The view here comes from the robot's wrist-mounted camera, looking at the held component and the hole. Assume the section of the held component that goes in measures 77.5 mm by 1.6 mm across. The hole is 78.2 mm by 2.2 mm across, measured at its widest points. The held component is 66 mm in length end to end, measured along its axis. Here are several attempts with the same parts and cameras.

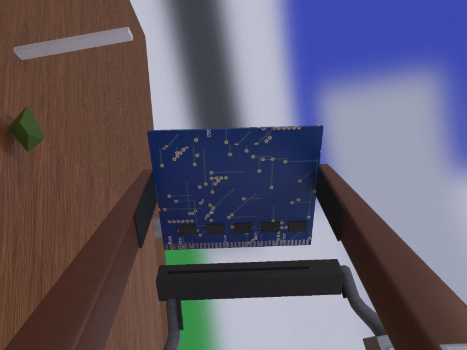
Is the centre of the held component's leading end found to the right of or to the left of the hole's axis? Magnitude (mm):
0.0 mm
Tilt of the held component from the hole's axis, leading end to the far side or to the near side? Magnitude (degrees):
0 deg
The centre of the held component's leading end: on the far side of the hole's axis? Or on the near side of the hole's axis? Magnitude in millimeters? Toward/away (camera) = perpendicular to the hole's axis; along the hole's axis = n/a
0.0 mm
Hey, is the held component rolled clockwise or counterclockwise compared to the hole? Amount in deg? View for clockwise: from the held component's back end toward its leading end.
0 deg
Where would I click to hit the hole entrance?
(238, 270)
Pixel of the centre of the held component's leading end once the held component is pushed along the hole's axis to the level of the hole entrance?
(238, 270)

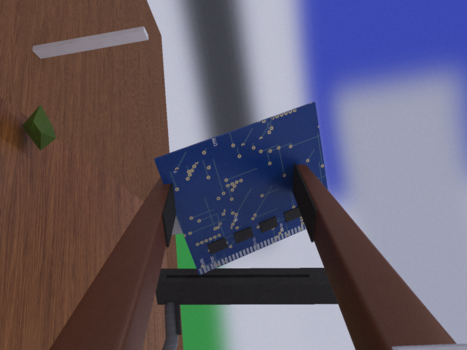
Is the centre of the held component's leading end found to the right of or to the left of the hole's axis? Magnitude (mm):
16.1 mm right
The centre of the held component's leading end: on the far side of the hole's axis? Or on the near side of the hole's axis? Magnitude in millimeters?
3.8 mm to the far side
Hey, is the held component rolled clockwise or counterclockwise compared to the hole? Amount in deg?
20 deg counterclockwise
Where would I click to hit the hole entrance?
(237, 276)
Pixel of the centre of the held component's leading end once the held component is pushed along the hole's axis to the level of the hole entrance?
(266, 271)

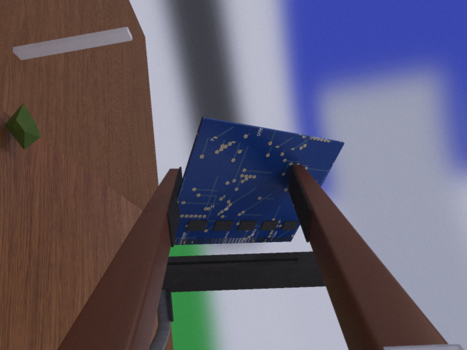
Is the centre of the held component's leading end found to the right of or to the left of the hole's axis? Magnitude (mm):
3.1 mm right
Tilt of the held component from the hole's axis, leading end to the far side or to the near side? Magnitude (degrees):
1 deg to the far side
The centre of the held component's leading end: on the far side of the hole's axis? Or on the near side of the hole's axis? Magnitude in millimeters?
2.0 mm to the near side
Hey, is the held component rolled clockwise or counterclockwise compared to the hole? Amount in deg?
22 deg counterclockwise
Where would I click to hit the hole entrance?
(227, 261)
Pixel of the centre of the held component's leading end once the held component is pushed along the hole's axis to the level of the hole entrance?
(233, 264)

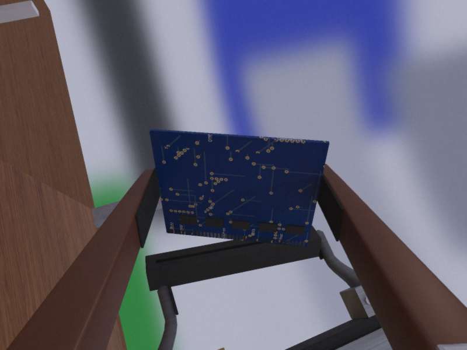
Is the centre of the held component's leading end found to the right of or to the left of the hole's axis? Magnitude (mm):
5.8 mm right
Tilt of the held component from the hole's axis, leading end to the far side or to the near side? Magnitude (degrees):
7 deg to the far side
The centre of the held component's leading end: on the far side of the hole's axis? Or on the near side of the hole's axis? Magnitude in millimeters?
2.5 mm to the near side
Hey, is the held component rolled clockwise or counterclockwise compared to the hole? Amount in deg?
21 deg clockwise
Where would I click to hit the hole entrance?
(225, 248)
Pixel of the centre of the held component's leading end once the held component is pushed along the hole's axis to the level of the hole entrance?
(235, 251)

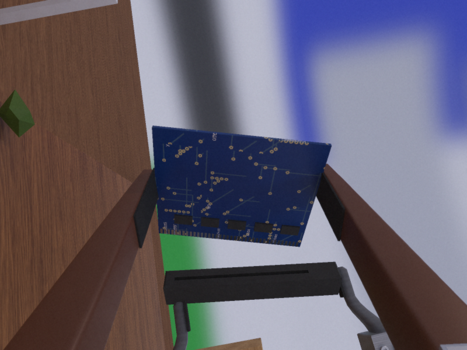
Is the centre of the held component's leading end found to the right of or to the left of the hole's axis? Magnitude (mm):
6.5 mm left
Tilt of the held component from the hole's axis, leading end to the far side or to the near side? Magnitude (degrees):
4 deg to the far side
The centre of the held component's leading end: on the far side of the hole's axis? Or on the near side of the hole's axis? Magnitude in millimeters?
3.8 mm to the far side
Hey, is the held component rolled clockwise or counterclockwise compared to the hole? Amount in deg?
6 deg clockwise
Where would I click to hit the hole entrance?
(241, 275)
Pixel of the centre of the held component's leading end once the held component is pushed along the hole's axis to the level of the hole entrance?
(230, 270)

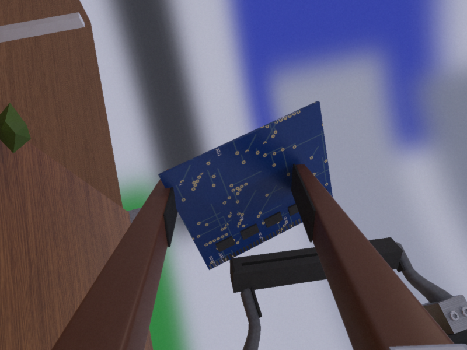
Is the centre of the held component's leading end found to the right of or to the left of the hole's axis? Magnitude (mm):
20.2 mm left
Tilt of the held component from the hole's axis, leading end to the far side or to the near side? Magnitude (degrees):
11 deg to the far side
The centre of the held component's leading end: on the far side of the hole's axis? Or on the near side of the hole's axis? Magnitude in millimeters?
7.9 mm to the near side
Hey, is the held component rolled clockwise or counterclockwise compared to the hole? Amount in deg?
11 deg counterclockwise
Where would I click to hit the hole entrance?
(307, 255)
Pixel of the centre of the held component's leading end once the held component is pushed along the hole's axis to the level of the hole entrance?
(271, 260)

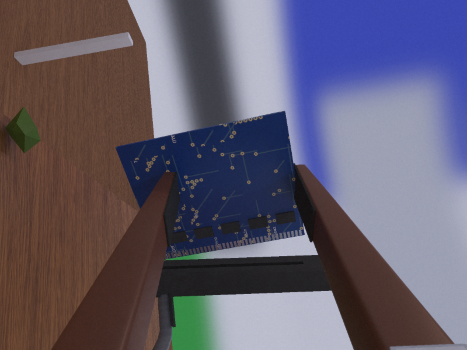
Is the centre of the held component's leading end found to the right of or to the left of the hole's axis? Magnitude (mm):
0.1 mm right
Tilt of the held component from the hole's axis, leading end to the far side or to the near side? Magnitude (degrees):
1 deg to the near side
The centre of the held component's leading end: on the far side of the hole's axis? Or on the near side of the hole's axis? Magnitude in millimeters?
0.0 mm
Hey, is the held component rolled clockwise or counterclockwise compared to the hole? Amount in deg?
2 deg clockwise
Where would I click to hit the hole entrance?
(231, 265)
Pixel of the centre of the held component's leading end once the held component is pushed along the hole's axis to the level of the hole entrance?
(231, 265)

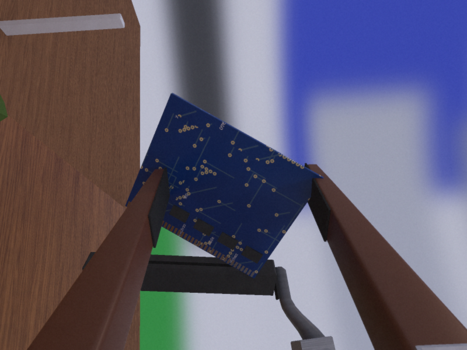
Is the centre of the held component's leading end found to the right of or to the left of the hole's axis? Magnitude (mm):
10.0 mm right
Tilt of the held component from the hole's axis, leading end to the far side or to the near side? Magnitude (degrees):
3 deg to the far side
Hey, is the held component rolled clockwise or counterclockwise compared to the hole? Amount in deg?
15 deg clockwise
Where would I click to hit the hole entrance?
(170, 262)
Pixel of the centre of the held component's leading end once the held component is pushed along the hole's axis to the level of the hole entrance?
(189, 262)
